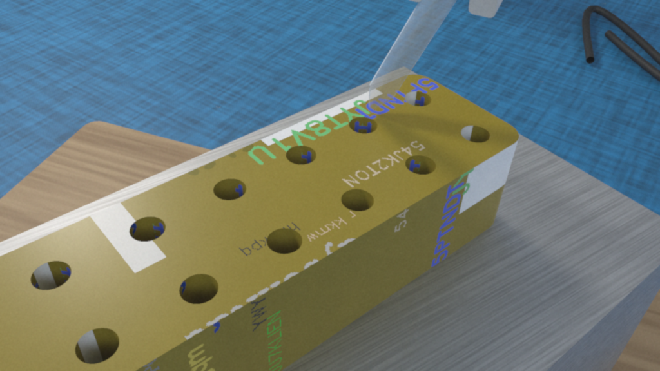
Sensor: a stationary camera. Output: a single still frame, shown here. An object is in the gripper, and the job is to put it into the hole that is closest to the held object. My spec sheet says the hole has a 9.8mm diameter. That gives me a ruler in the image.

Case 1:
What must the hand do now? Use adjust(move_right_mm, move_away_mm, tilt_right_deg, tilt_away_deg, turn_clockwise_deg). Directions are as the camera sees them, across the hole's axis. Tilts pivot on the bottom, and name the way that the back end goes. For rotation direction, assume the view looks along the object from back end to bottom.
adjust(-2.3, -7.6, -21, 8, 0)

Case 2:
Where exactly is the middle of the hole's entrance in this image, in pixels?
(363, 125)

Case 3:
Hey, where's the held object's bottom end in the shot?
(371, 106)

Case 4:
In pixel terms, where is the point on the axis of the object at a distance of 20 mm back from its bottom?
(397, 65)

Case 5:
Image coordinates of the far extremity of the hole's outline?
(364, 116)

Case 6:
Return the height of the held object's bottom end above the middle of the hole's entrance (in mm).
2.7 mm

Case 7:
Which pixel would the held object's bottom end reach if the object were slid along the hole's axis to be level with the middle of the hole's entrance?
(371, 113)

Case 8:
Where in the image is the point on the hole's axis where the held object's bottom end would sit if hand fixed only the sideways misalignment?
(363, 118)

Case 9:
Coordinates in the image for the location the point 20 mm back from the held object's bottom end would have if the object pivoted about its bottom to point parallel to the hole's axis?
(376, 55)
